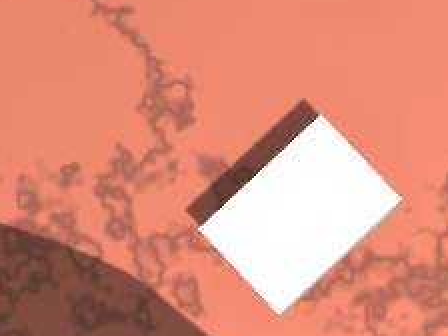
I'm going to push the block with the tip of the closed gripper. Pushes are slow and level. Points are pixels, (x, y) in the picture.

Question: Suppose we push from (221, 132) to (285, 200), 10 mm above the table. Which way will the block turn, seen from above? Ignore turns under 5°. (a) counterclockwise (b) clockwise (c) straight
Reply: c
